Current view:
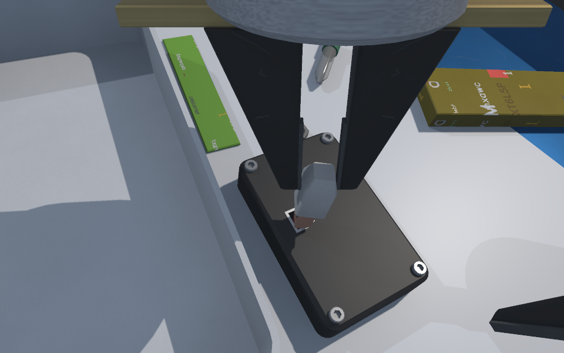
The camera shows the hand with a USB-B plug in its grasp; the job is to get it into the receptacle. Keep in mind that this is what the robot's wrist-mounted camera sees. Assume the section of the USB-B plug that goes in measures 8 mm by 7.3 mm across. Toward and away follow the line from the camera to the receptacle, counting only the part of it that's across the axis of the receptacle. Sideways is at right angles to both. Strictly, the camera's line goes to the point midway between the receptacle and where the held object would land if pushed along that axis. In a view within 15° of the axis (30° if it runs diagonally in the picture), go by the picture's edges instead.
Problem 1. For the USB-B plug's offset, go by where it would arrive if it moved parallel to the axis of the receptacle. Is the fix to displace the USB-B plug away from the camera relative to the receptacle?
Yes
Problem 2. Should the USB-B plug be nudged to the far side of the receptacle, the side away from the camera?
Yes
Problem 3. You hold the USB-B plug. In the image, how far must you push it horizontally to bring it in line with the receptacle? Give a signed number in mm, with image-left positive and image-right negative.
+1.1 mm
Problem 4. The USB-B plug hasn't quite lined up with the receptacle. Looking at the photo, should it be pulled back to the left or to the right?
It should be pulled back to the left.
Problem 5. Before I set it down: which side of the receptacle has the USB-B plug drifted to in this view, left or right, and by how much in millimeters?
Right, 1.1 millimeters
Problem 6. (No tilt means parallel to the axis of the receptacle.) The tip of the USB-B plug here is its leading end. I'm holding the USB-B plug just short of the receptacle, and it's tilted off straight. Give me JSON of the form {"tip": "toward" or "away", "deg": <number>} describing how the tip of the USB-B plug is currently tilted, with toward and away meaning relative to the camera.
{"tip": "toward", "deg": 7}
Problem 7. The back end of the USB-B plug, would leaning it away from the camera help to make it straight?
No
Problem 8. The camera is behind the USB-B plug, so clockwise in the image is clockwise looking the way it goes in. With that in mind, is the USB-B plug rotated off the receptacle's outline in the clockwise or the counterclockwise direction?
It's rotated off in the clockwise direction.
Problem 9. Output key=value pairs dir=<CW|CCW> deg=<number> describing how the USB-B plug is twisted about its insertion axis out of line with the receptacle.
dir=CW deg=29
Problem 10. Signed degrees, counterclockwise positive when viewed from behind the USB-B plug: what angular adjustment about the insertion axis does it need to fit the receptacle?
+29
